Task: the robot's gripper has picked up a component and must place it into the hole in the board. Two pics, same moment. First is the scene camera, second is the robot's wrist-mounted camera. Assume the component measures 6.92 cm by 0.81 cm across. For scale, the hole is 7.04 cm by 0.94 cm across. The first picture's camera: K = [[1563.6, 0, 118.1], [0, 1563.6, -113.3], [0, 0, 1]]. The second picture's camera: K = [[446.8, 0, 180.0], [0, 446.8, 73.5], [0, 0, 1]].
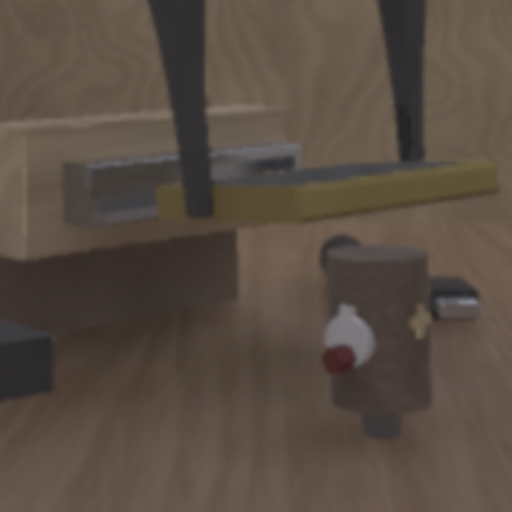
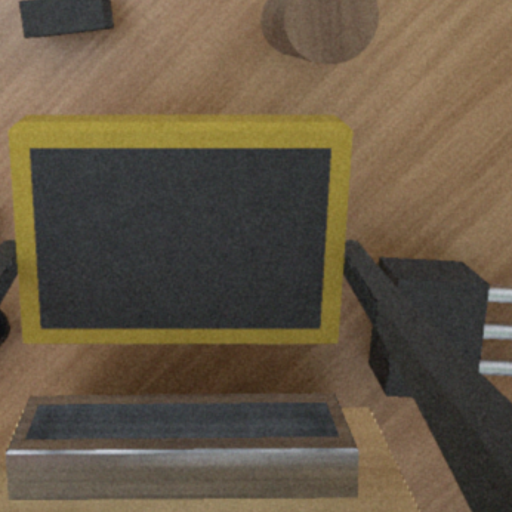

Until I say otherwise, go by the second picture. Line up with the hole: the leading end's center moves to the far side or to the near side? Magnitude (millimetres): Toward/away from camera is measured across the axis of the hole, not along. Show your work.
The second picture: leading end at (180, 335), hole at (181, 420)
The first picture: leading end at (257, 189), hole at (202, 183)
Let g be the gap along the axis, d the offset away from the second picture's camera, and s the offset to the right in the second picture
s ≈ 0.0 mm
In the second picture it looks 15.3 mm out along the axis: 0.73 g + 0.69 d = 15.3
In the first picture it looks -0.1 mm across the axis (down is positive): 0.98 d + 0.19 s = -0.1
Solving: g = 21.1 mm, d = -0.1 mm
=> Far side, 0.1 mm

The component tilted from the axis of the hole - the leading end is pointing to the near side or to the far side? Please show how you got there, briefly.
If it were straight, the component would be seen about 54° from end-on
It's seen about 50° from end-on
Its tail end leans 54 - 50 = 4° to the near side, so its leading end points to the far side
=> Far side

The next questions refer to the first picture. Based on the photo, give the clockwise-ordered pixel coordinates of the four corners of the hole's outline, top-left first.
(99, 176), (294, 155), (295, 189), (99, 214)

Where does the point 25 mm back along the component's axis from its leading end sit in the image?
(326, 189)

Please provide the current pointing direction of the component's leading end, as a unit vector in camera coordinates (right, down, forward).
[-0.61, 0.14, 0.78]

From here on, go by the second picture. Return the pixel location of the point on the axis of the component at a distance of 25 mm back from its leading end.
(180, 234)

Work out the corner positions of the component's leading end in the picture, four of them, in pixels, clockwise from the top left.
(39, 326), (321, 326), (329, 344), (32, 344)

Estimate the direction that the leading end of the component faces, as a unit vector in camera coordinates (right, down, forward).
[0.00, 0.98, 0.18]

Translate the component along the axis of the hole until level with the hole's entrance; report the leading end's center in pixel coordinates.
(182, 420)

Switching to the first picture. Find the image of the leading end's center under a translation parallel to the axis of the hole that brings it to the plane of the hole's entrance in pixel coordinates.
(202, 183)
